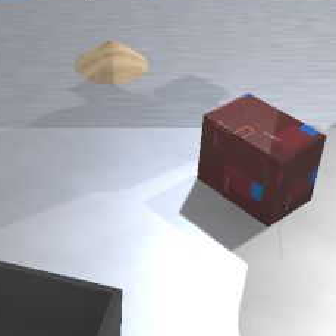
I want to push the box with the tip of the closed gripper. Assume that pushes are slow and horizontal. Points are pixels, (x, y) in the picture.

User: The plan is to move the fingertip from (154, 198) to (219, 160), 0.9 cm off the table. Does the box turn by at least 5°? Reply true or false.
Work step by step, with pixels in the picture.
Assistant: In the picture, it goes mostly right.
The center of mass is at (257, 158). Projected to the push's height, it's at (254, 178).
The push's line passes above the center of mass.
Pushing right, above the center of mass, turns it clockwise.
Answer: true
